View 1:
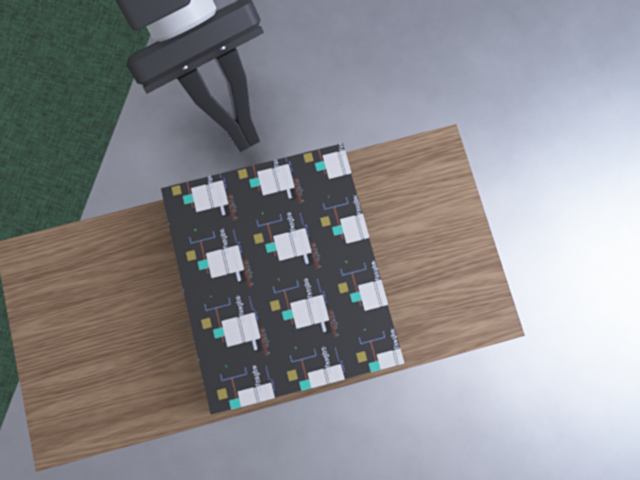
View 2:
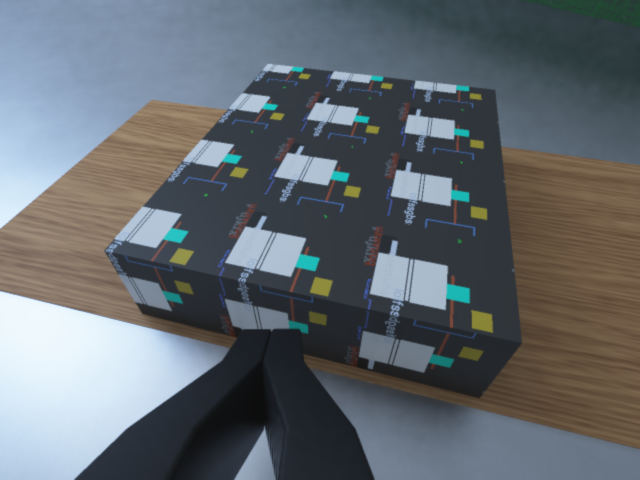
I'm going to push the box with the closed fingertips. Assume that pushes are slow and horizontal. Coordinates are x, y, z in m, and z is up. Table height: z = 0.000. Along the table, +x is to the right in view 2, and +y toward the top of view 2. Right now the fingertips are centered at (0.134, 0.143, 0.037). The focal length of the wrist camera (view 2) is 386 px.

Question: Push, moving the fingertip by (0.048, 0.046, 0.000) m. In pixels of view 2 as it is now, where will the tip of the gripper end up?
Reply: (394, 259)

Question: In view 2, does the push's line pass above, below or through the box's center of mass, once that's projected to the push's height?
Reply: Below it

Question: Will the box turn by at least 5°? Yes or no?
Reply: Yes

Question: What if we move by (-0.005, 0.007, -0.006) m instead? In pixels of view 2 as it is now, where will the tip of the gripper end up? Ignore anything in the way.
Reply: (262, 351)

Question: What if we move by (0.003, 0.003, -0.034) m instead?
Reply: (286, 391)

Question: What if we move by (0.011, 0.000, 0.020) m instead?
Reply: (302, 329)

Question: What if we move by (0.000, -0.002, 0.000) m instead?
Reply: (271, 364)
